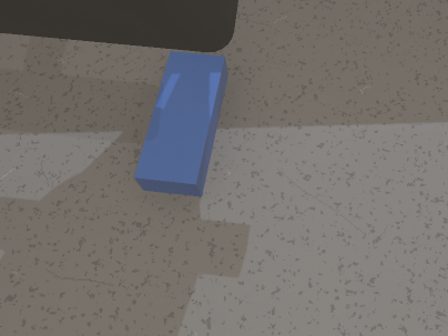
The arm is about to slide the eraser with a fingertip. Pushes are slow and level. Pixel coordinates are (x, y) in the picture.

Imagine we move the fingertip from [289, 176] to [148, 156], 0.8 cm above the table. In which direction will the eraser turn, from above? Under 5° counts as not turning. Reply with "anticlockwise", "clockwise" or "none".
clockwise
